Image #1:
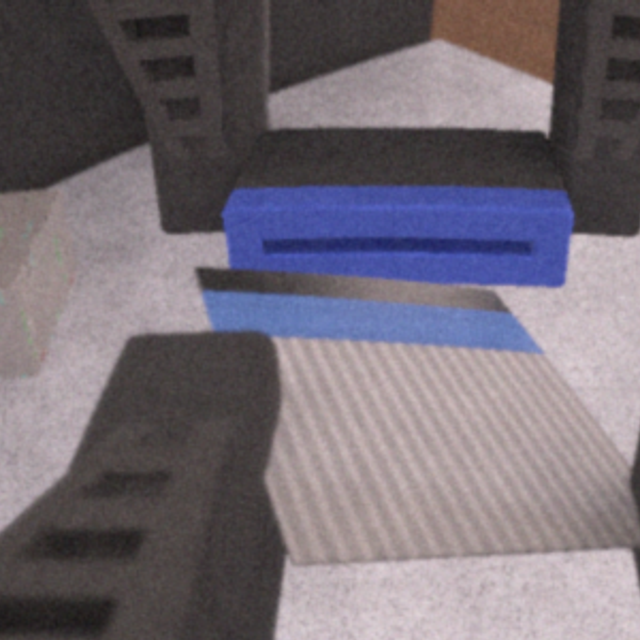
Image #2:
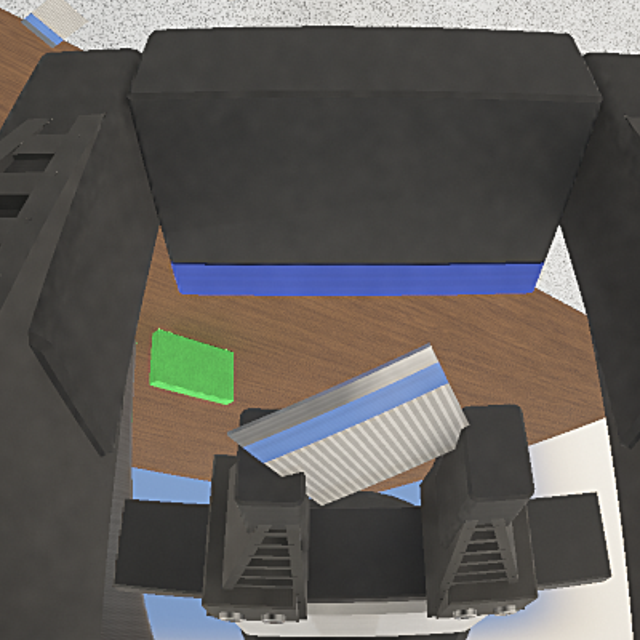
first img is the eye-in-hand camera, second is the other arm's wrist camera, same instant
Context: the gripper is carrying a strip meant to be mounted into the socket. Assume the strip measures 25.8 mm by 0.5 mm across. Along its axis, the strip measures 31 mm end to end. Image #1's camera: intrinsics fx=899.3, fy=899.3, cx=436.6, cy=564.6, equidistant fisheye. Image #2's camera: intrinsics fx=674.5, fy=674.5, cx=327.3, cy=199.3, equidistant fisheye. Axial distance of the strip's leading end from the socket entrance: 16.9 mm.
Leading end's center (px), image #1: (353, 279)
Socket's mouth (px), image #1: (397, 247)
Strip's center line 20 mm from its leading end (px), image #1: (443, 429)
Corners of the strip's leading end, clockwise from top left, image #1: (202, 266), (487, 289), (486, 294), (201, 272)
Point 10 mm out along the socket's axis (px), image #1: (394, 297)
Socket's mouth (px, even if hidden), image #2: (357, 260)
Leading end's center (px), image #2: (326, 391)
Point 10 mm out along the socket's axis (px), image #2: (354, 316)
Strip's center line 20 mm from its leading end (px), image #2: (376, 449)
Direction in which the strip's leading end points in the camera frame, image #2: [-0.34, -0.63, -0.70]
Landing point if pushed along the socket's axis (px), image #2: (326, 309)
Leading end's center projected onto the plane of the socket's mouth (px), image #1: (365, 194)

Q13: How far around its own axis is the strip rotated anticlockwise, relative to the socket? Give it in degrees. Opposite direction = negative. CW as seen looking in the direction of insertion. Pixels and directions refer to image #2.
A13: -16

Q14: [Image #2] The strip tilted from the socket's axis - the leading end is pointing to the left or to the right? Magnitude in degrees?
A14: Left, 20 degrees

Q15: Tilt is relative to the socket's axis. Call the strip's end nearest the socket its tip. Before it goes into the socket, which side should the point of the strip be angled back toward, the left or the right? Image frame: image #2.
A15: It should be angled back toward the right.

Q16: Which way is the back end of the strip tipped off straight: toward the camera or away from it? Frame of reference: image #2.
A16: The back end is tipped away from the camera.

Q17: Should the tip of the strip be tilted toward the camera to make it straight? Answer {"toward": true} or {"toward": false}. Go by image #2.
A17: {"toward": false}

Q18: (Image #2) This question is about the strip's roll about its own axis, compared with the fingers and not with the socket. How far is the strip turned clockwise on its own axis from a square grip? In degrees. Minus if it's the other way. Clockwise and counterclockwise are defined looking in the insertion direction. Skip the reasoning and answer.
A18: 17

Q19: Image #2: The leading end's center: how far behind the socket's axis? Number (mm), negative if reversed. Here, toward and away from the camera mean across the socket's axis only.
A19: -5.8

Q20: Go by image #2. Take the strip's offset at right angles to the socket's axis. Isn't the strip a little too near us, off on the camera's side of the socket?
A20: Yes

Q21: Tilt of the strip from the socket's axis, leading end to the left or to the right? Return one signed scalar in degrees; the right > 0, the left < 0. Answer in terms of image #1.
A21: -20
